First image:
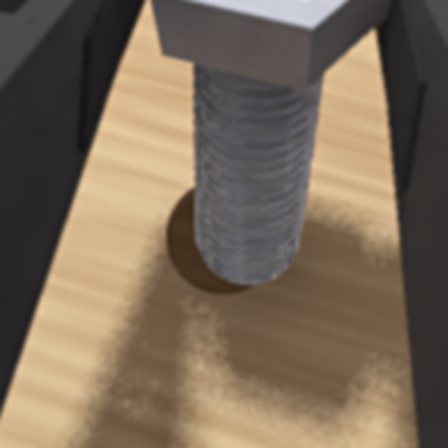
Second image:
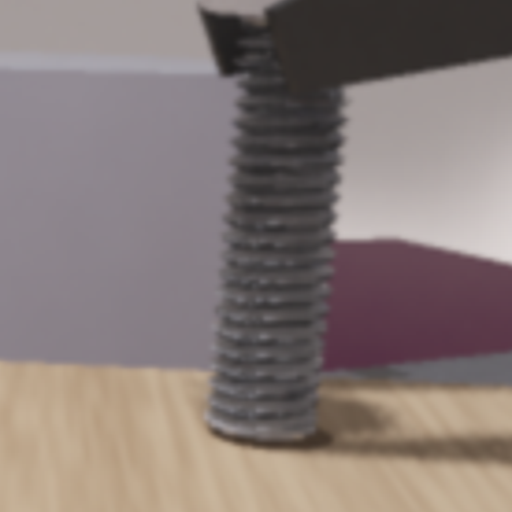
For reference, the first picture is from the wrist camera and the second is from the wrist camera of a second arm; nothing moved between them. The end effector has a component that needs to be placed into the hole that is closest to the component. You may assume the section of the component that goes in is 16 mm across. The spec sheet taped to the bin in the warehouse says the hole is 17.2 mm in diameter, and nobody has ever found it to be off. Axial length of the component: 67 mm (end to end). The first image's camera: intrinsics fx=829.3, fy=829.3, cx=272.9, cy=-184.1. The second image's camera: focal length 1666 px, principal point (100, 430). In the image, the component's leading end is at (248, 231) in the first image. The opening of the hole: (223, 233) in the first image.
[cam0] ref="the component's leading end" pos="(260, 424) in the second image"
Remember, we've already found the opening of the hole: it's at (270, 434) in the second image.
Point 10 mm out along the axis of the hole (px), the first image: (227, 199)
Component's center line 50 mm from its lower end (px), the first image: (262, 14)
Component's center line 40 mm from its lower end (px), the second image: (288, 137)
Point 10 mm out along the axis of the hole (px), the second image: (277, 363)
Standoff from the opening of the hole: 0 mm
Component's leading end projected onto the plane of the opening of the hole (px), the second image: (260, 427)
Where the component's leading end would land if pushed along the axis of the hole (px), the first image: (248, 233)
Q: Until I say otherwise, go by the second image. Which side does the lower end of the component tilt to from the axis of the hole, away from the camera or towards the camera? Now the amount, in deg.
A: Away, 2°
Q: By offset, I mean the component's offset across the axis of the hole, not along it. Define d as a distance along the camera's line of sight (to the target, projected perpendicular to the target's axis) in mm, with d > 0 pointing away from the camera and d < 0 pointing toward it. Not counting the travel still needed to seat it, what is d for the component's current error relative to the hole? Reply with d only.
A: 3
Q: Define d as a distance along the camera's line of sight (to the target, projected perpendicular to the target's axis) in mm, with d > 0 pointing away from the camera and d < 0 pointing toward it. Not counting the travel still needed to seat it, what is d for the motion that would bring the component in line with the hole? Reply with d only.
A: -3
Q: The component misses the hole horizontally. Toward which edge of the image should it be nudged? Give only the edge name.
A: right
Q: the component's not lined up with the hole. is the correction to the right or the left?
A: to the right
